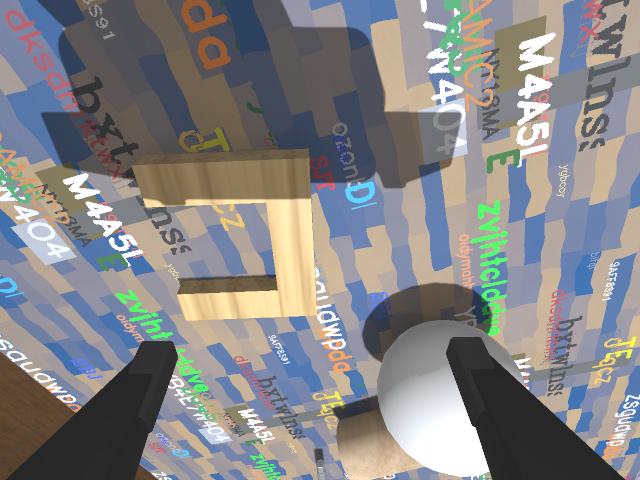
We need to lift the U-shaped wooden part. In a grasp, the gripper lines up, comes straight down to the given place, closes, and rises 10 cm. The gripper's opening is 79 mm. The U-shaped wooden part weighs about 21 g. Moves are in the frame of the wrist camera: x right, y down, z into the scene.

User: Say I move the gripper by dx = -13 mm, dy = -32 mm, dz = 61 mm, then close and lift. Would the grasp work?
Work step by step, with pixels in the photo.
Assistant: Open fingertips: [199, 238] and [372, 236]
Their height above the table: 6 mm
Way in: clear.
The fingers overlap it by 4 mm from their tips.
Width at the pads: 18 mm
Once gripped, the pads press on it head-on.
Weight: about 21 g
Center of mass: [254, 244], 19 mm horizontally from the middle of where it's gripped
The pads can hold that.
Answer: Yes.
